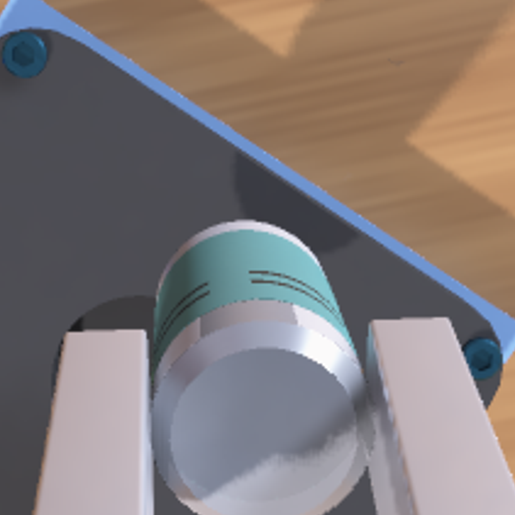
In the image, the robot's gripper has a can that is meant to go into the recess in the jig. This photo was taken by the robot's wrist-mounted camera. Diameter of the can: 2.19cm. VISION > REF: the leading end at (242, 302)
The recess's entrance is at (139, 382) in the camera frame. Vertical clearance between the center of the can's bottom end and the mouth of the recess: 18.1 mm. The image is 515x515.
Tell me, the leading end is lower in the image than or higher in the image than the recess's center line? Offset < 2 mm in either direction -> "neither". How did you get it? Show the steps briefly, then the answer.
Leading end at (242, 302), recess at (139, 382)
Gap along the axis ≈ 18.1 mm
Pushed straight in, it lands at (238, 282)
Its miss has a component of 99.3 px up in the image
Scale that way ≈ 6.96 px/mm
Offset = 99.3 / 6.96 = 14.3 mm
Final answer: higher

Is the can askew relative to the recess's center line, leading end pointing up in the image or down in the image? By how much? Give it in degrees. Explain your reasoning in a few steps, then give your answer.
Leading end at (242, 302)
30 mm back along its center line: (255, 381)
If it were straight, that would be at (252, 345)
The difference has a component of 36.8 px down in the image
At about 9.27 px/mm, that's 36.8 / 9.27 = 4.0 mm
Its back end leans asin(4.0 / 30) = 8° that way, so its leading end points up in the image
Final answer: 8 degrees up

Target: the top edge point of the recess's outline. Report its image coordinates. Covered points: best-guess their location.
(137, 295)

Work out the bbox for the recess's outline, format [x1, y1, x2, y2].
[51, 296, 226, 466]

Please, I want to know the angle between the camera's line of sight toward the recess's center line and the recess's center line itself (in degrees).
12

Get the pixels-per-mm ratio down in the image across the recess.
6.9
